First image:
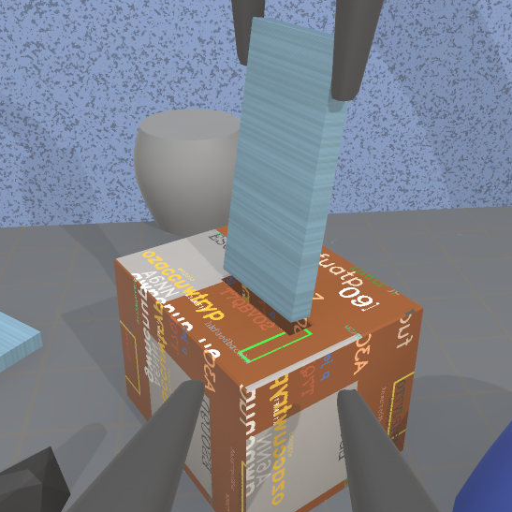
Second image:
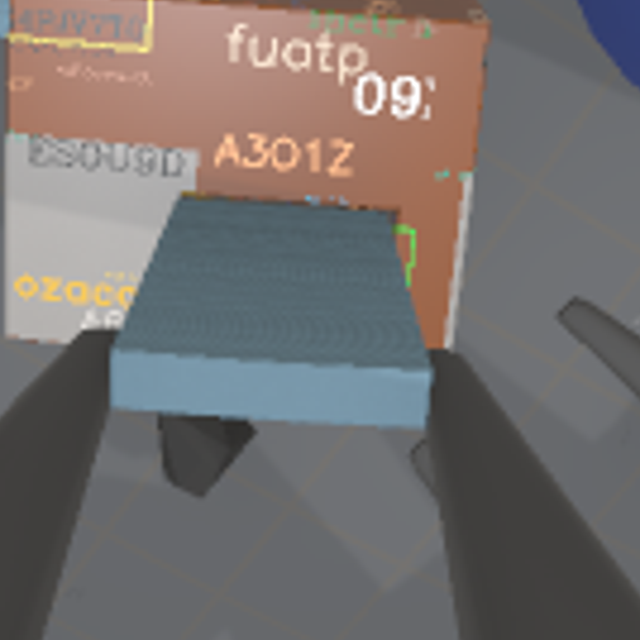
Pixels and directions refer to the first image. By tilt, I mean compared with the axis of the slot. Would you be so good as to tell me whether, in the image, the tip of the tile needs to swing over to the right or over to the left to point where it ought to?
It needs to swing 7° over to the right.

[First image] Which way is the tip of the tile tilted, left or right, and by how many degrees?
Left, 7 degrees

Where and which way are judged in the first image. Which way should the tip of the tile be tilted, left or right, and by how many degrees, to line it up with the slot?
Right, 7 degrees

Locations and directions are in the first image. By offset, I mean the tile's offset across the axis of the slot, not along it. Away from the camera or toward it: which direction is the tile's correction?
Toward the camera.

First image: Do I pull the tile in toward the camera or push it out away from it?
Pull it in toward the camera, 1.1 mm.

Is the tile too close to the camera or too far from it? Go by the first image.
Too far

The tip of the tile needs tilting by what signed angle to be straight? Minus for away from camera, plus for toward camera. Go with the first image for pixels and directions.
-4°

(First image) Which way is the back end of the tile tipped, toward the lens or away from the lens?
Away from the lens
